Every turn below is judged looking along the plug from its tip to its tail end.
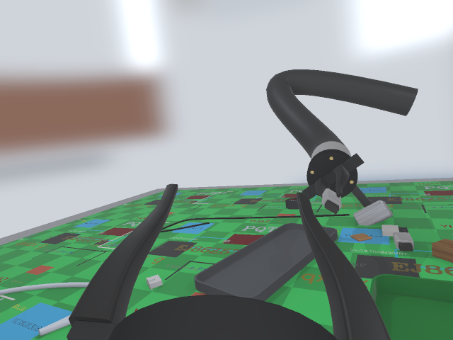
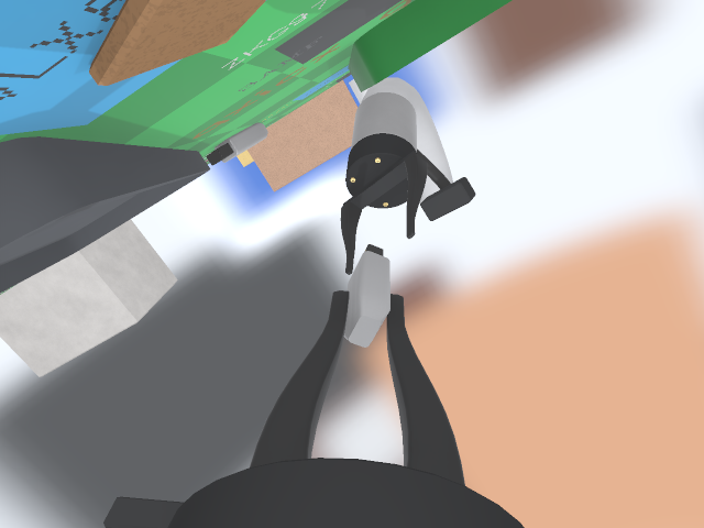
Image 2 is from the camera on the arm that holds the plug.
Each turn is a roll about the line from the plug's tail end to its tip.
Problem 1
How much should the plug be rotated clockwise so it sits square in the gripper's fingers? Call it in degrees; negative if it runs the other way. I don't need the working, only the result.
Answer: 20

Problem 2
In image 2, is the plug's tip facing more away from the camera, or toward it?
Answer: away

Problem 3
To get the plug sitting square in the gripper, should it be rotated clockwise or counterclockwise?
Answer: clockwise
